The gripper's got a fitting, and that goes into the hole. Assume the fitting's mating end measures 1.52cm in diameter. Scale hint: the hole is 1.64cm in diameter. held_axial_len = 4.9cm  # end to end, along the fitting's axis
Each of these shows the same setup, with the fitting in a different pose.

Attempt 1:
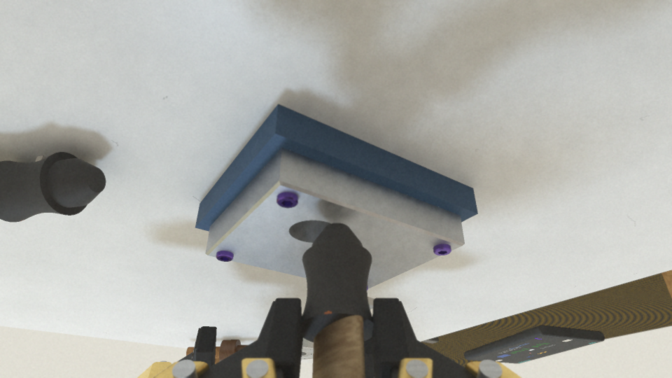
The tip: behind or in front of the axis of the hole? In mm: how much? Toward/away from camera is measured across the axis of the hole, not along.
6.9 mm in front
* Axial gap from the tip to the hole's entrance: 2.8 mm

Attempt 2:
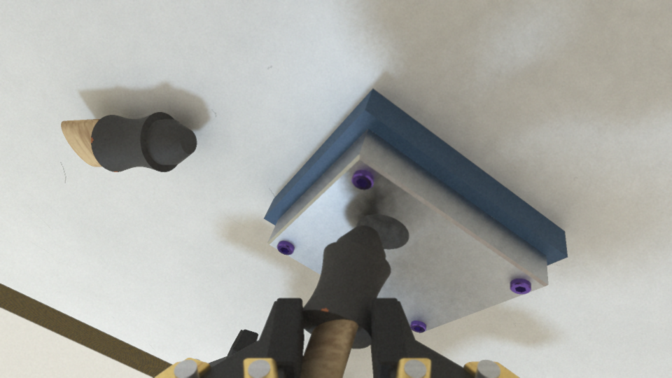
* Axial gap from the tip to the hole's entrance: 1.8 mm

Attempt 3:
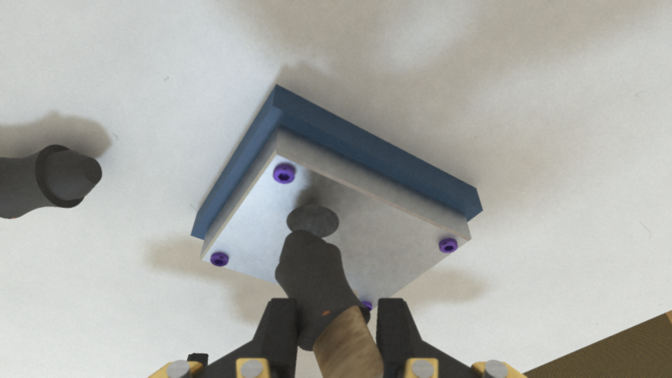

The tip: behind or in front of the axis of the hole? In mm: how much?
2.4 mm behind
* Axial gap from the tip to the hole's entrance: 4.7 mm

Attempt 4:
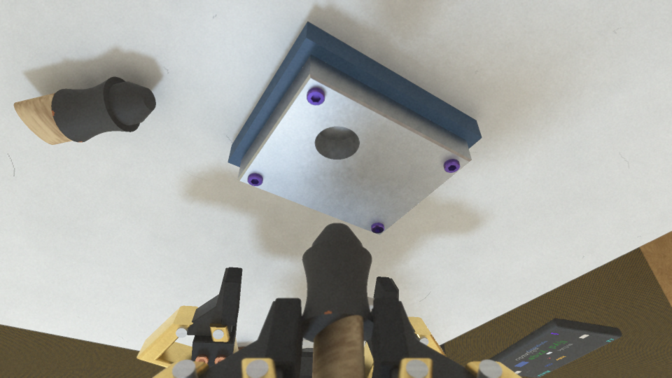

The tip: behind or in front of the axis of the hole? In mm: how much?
0.0 mm
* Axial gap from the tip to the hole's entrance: 39.0 mm
